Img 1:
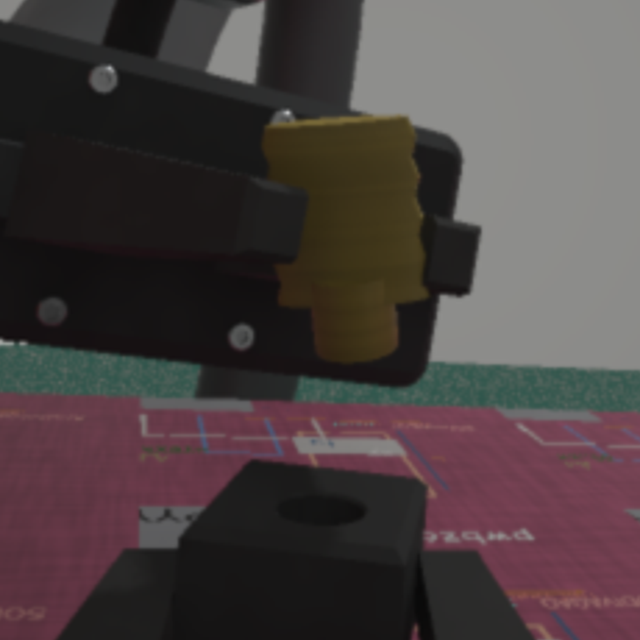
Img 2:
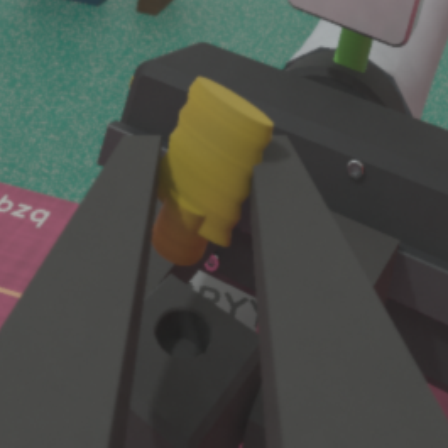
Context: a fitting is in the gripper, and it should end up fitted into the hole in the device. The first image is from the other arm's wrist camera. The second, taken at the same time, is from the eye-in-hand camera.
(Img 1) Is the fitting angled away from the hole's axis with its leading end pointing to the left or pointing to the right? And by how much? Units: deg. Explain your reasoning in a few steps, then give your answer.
Leading end at (357, 348)
20 mm back along its center line: (341, 177)
If it were straight, that would be at (369, 174)
The difference has a component of 28.0 px to the left
At about 8.79 px/mm, that's 28.0 / 8.79 = 3.2 mm
Its back end leans asin(3.2 / 20) = 9° that way, so its leading end points to the right
Final answer: 9 deg right

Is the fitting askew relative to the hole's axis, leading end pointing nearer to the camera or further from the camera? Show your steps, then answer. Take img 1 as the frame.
If it were straight, the fitting would be seen about 79° from end-on
It's seen about 70° from end-on
Its back end leans 79 - 70 = 9° nearer to the camera, so its leading end points further from the camera
Final answer: further

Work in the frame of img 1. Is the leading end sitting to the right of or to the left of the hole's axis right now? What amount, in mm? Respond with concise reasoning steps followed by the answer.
Leading end at (357, 348), hole at (320, 507)
Gap along the axis ≈ 17.1 mm
Pushed straight in, it lands at (346, 497)
Its miss has a component of 25.3 px to the right
Scale that way ≈ 8.87 px/mm
Offset = 25.3 / 8.87 = 2.9 mm
Final answer: 2.9 mm right

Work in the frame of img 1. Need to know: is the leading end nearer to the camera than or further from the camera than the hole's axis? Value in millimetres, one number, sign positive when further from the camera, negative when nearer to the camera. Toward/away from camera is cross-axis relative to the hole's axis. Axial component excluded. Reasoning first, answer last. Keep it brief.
Img 1: leading end at (357, 348), hole at (320, 507)
Img 2: leading end at (176, 245), hole at (183, 331)
Let g be the gap along the axis, d the offset away from img 1's camera, and s the offset to the right in img 1
s ≈ 2.9 mm
In img 1 it looks 17.4 mm out along the axis: 0.94 g + 0.34 d = 17.4
In img 2 it looks 11.0 mm out along the axis: 0.74 g - 0.63 d + 0.22 s = 11.0
Solving: g = 17.2 mm, d = 3.7 mm
Final answer: +3.7
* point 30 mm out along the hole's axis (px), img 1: (339, 237)
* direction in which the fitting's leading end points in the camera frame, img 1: [0.08, 0.99, 0.14]
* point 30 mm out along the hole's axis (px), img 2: (213, 169)
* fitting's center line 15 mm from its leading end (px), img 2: (209, 162)
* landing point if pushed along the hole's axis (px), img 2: (159, 339)

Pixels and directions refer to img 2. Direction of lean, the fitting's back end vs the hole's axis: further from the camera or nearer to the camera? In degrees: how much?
5 deg further

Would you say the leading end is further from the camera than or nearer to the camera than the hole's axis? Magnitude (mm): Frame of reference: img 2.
2.6 mm nearer

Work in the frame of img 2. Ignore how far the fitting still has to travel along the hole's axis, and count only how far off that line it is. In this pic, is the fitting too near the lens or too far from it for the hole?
Too near
